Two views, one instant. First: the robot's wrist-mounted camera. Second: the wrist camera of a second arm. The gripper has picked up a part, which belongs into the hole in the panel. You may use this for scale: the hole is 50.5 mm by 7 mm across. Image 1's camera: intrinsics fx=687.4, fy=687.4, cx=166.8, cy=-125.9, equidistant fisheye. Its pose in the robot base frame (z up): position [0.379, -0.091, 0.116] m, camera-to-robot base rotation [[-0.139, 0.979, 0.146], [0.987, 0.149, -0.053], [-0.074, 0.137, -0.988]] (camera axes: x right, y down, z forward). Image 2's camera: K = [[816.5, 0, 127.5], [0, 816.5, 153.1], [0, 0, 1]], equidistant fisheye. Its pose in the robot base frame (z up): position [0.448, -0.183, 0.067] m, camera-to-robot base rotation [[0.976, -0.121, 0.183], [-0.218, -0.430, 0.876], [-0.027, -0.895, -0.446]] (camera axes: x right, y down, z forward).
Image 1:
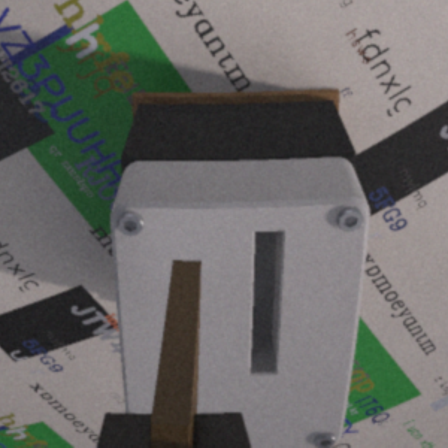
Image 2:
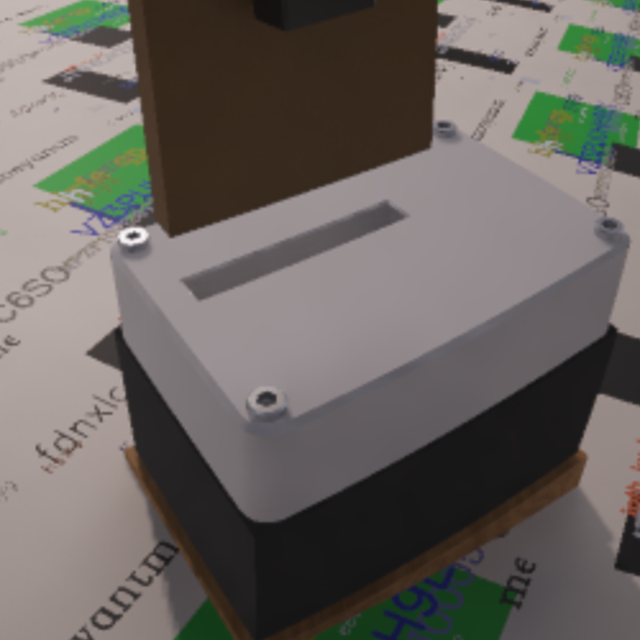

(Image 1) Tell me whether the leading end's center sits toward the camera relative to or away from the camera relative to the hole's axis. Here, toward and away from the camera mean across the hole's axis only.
toward
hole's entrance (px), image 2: (301, 247)
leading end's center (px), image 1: (185, 345)
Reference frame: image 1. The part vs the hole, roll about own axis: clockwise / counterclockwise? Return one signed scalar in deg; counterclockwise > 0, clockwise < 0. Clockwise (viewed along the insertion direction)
-2
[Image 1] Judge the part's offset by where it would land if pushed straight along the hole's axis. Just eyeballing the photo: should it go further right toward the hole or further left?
It should go further right.
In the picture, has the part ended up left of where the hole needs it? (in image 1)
Yes
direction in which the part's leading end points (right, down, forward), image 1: [0.08, -0.04, 1.00]
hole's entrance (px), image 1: (266, 308)
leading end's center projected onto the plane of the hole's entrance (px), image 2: (302, 321)
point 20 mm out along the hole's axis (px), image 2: (300, 161)
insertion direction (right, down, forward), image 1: [0.08, -0.04, 1.00]
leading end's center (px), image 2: (302, 183)
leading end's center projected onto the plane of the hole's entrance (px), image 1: (192, 274)
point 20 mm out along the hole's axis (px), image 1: (269, 356)
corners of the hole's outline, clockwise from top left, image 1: (254, 232), (282, 232), (275, 373), (250, 374)
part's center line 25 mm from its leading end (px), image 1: (178, 423)
